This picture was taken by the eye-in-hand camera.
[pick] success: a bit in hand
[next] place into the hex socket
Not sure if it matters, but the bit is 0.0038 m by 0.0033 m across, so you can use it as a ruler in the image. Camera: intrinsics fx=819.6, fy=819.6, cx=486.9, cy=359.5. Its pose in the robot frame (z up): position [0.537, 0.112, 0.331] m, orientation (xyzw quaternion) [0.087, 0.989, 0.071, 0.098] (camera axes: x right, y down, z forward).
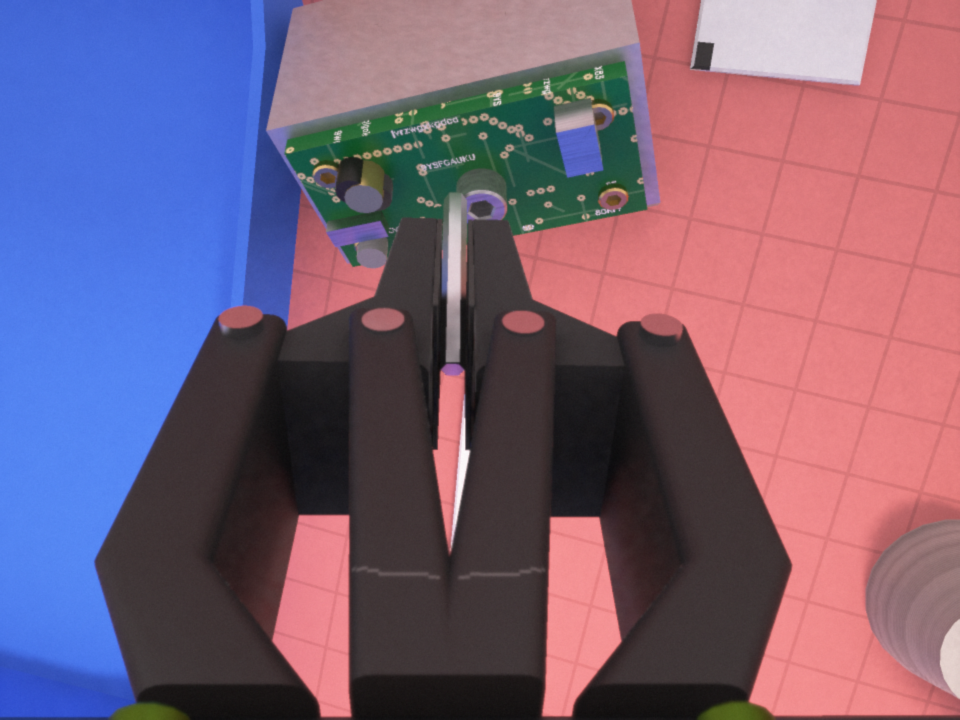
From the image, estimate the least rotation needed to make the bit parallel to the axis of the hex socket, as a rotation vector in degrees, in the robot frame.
[0, 0, 0]
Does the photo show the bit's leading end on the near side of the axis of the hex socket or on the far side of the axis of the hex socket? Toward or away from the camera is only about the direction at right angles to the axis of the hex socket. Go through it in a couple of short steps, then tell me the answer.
Tip at (455, 199), hex socket at (481, 210)
Gap along the axis ≈ 0.2 mm
Pushed straight in, it lands at (455, 198)
Its miss has a component of 12.0 px to the near side
Scale that way ≈ 4.36 px/mm
Offset = 12.0 / 4.36 = 2.8 mm
Answer: near side
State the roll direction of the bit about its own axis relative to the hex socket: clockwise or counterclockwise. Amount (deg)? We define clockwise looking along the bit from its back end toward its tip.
clockwise, 18°
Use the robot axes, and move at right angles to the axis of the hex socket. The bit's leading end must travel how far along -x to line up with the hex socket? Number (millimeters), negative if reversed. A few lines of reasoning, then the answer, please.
Move right ≈ 4.4 mm, along [-0.96, 0.19, -0.20]
Move to the far side ≈ 2.7 mm, along [0.28, 0.66, -0.70]
x: 4.4 × -0.96 + 2.7 × 0.28 = -3.5 mm
Answer: 3.5
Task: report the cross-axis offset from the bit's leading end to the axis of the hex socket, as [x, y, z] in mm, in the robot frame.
[-3.5, 2.6, -2.8]
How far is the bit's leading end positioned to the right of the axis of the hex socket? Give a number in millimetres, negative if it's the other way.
-4.4
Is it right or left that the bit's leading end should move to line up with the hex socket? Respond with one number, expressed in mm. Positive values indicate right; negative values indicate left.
4.4
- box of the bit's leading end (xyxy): [444, 191, 466, 206]
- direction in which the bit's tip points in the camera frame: [-0.01, -0.82, 0.57]
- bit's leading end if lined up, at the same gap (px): (481, 211)
